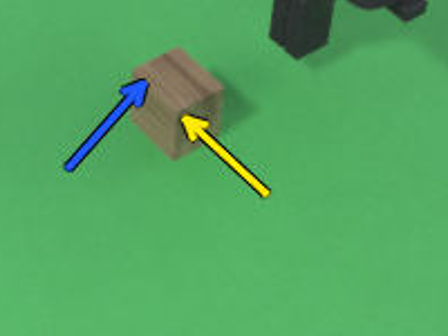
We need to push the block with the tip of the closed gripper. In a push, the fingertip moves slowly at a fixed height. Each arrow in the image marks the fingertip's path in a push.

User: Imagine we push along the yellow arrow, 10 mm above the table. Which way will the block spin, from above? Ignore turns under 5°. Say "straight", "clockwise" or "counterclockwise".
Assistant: straight
